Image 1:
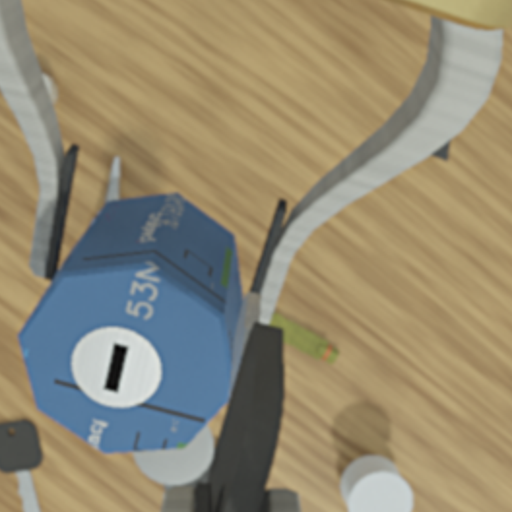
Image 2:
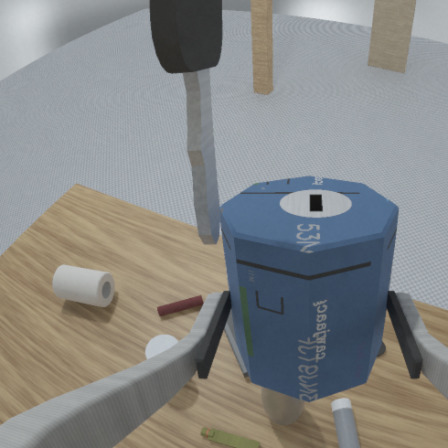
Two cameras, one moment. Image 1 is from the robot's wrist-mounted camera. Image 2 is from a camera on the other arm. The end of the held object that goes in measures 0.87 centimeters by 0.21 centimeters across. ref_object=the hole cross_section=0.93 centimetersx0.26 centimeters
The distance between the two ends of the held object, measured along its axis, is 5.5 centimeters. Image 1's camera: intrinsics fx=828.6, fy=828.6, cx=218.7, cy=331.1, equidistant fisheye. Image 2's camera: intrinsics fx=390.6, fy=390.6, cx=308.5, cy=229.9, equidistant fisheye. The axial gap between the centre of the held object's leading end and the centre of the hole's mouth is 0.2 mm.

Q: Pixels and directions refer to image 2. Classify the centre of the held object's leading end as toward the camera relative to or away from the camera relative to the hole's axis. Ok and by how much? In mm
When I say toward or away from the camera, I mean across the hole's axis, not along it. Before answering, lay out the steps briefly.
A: Image 2: leading end at [211, 240], hole at [315, 202]
Image 1: leading end at [249, 306], hole at [116, 368]
Let g be the gap along the axis, d the offset away from image 2's camera, and s the offset to the right in image 2
s ≈ -19.6 mm
In image 2 it looks -6.5 mm out along the axis: 0.92 g + 0.38 d + 0.05 s = -6.5
In image 1 it looks -15.9 mm out along the axis: 0.51 g + 0.84 d + 0.18 s = -15.9
Solving: g = 0.1 mm, d = -14.8 mm
So: Toward, 14.8 mm
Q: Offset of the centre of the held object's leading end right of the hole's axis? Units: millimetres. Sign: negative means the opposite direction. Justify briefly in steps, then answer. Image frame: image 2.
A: Leading end at [211, 240], hole at [315, 202]
Gap along the axis ≈ 0.2 mm
Pushed straight in, it lands at [211, 241]
Its miss has a component of 105.7 px left
Scale that way ≈ 5.38 px/mm
Offset = 105.7 / 5.38 = 19.6 mm
So: -19.6
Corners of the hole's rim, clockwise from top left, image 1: [113, 341], [129, 346], [118, 393], [102, 389]
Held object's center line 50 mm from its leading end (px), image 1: [233, 508]
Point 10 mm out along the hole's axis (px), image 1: [104, 399]
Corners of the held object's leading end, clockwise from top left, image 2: [207, 237], [219, 237], [216, 244], [203, 244]
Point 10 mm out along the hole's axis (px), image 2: [316, 155]
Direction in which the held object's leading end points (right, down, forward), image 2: [0.00, 0.89, 0.45]
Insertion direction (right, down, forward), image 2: [0.00, 0.89, 0.45]
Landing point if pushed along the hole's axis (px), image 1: [249, 305]
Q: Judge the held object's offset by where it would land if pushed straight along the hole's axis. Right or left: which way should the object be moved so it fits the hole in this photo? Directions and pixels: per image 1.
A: left
